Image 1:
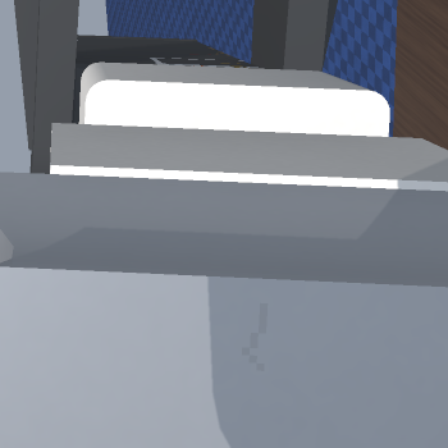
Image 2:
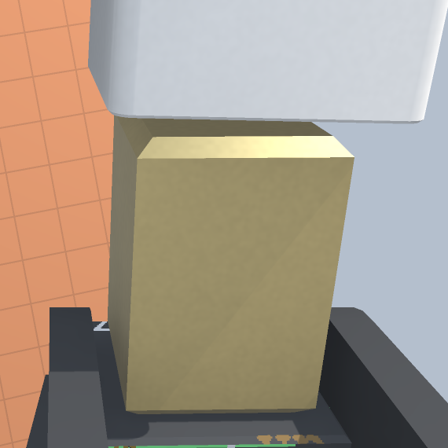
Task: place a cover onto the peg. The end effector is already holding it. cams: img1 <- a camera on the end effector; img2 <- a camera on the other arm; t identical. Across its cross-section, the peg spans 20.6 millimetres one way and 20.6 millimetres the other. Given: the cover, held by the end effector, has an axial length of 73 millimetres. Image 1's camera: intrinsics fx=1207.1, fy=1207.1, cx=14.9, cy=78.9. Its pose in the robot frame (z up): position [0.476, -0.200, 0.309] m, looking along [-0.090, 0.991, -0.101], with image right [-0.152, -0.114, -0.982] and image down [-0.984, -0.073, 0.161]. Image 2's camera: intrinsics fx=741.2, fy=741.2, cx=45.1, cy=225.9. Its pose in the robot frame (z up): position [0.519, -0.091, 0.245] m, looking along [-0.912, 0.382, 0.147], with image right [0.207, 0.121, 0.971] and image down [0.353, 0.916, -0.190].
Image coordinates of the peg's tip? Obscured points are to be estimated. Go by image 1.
(197, 208)
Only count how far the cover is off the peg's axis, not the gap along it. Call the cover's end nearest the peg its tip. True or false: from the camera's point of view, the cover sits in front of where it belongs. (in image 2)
True
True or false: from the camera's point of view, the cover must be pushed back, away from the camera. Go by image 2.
True
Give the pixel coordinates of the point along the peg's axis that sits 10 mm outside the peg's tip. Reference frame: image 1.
(210, 227)
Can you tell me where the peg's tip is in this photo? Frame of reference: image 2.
(221, 116)
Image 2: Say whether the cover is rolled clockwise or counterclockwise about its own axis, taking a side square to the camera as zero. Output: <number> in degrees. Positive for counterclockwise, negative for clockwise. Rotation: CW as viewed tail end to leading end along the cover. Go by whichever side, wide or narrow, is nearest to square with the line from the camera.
15
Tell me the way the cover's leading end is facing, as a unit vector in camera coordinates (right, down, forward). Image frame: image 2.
[-0.03, 0.93, 0.36]
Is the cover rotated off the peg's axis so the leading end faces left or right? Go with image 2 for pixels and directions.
left
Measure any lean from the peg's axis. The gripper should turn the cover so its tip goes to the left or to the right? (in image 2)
So the tip goes to the right.
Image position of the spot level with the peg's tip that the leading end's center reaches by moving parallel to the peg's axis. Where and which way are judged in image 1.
(197, 186)
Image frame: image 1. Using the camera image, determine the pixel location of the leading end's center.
(201, 191)
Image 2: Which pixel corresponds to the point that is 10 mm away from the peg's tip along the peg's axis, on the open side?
(229, 19)
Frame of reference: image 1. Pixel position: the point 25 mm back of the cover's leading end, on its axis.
(235, 242)
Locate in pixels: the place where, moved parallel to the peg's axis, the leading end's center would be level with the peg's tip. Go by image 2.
(228, 121)
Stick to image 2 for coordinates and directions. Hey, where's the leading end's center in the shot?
(230, 90)
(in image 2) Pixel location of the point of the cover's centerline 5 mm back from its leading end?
(236, 40)
